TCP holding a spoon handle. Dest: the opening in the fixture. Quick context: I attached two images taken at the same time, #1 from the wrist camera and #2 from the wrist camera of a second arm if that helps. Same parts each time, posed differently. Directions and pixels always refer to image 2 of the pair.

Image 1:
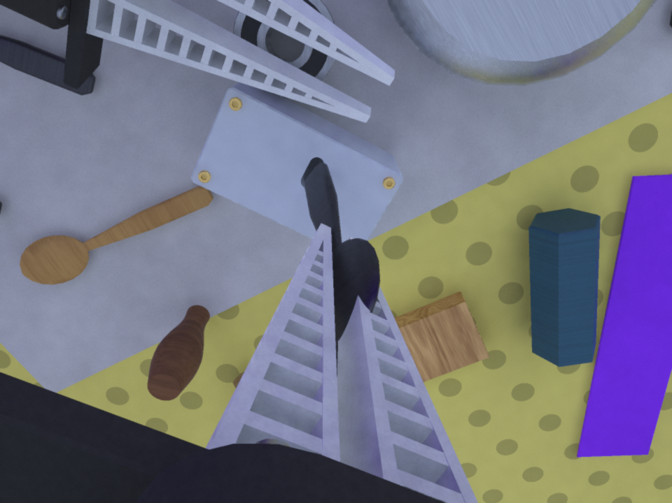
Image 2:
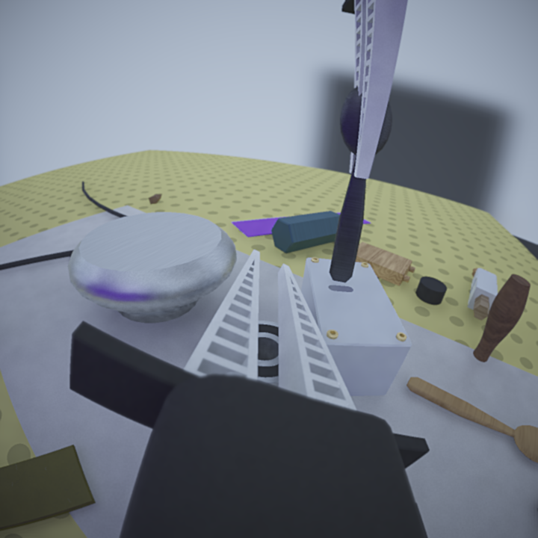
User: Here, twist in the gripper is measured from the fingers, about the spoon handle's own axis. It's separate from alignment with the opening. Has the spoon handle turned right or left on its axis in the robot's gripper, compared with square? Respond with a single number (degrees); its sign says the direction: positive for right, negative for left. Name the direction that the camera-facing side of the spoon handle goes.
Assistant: -12
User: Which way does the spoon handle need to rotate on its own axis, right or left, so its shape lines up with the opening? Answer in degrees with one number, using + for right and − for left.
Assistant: 12
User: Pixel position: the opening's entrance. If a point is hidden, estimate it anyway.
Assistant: (341, 288)

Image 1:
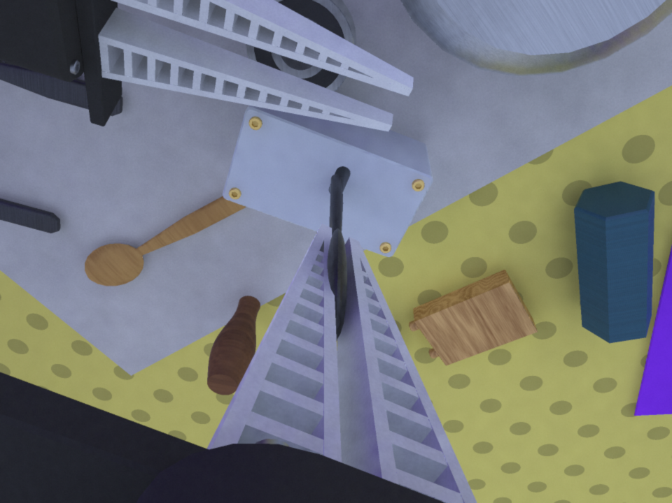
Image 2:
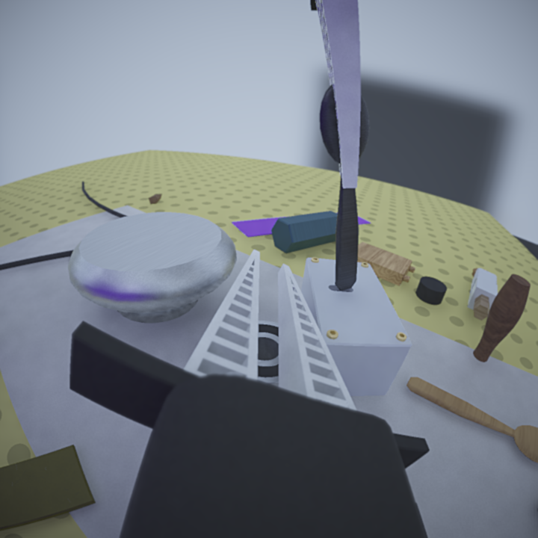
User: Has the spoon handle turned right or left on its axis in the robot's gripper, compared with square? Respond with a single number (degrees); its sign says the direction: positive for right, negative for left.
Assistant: 25
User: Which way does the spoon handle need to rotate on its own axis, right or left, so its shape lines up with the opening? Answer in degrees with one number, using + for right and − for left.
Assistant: -19
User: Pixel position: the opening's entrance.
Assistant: (341, 288)

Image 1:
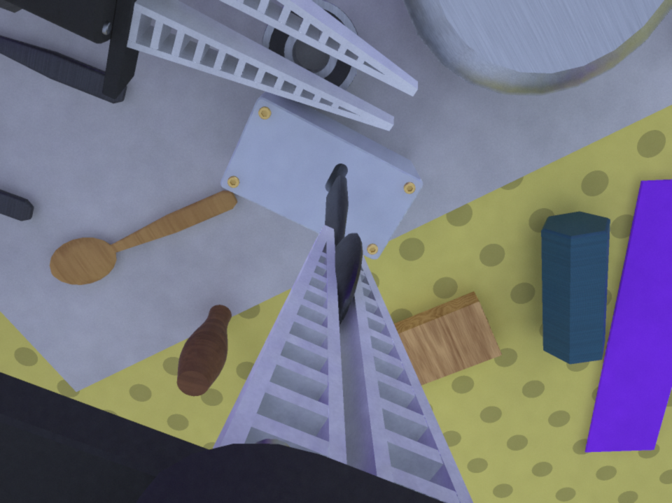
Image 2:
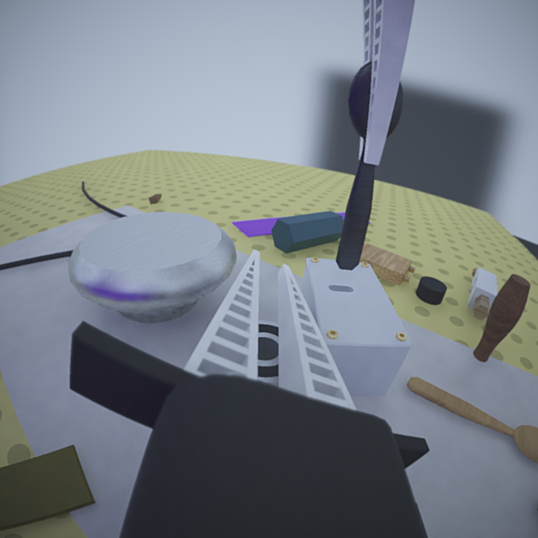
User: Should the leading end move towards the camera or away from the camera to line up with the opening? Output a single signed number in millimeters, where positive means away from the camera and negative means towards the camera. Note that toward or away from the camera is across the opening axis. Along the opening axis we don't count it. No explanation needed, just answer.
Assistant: 0.0
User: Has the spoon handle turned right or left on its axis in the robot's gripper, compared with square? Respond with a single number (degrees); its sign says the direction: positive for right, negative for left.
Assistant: 0
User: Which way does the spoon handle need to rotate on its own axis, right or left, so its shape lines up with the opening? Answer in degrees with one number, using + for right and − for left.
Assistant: 0
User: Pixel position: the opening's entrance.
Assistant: (341, 288)
